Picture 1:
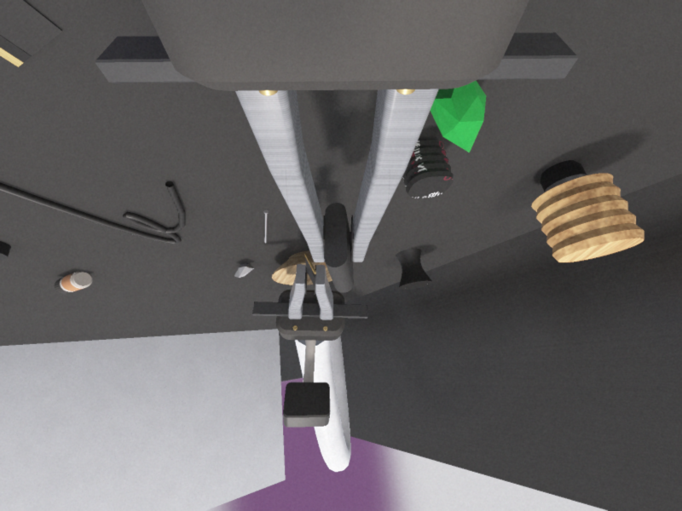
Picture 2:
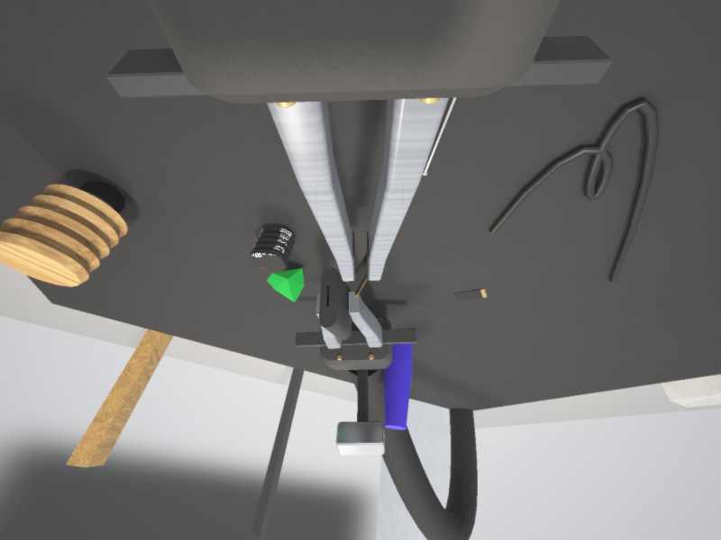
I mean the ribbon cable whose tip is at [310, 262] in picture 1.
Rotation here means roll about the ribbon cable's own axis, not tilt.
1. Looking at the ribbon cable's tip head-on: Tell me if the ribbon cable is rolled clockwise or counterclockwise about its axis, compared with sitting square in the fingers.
counterclockwise

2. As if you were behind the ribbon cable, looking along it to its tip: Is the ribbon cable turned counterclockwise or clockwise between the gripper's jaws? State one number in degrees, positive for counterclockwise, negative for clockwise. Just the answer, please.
-28

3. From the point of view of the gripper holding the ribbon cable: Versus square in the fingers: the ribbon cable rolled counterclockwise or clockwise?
clockwise
